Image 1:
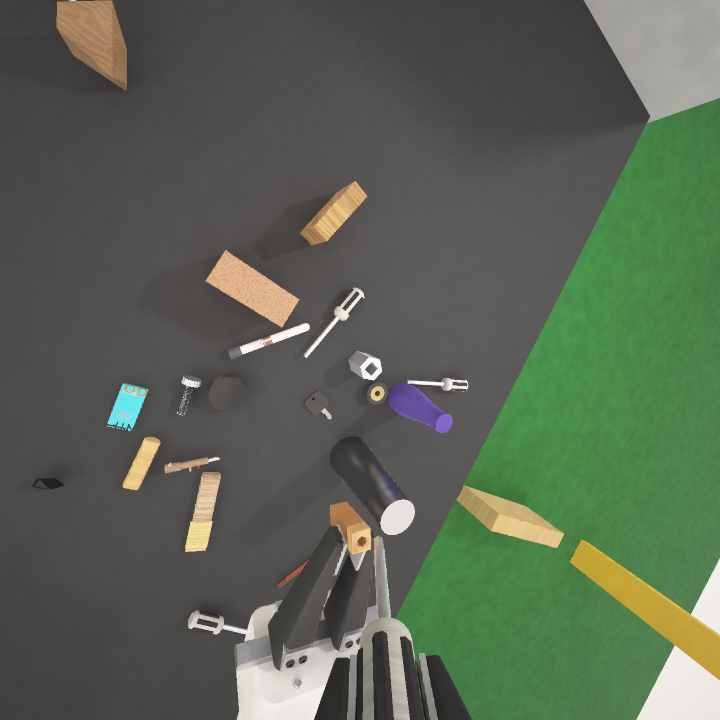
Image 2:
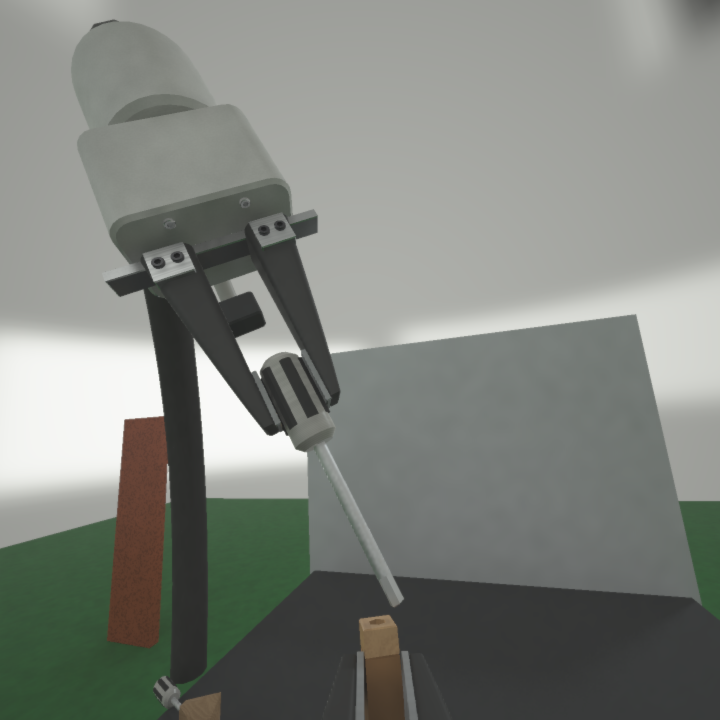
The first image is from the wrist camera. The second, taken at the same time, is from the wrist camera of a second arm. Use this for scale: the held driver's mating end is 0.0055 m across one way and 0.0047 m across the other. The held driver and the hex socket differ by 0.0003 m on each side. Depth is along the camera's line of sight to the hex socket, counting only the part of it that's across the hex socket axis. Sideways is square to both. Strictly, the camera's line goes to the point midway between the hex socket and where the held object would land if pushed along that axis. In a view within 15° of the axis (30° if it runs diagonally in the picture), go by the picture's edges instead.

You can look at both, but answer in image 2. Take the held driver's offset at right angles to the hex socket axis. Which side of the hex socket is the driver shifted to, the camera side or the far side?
The far side, 2.3 mm.

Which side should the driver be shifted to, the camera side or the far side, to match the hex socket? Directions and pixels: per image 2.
The camera side, 2.3 mm.

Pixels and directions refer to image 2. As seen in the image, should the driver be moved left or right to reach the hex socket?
Left

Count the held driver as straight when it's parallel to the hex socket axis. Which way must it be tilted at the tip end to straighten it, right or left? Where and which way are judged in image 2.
left

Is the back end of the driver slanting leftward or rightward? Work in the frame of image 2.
It slants leftward.

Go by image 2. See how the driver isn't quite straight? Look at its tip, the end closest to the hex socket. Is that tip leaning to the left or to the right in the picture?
Right

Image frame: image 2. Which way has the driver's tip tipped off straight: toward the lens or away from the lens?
Away from the lens, by 4°.

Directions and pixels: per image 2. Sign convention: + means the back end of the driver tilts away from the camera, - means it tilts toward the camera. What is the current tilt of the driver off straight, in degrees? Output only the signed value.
-4
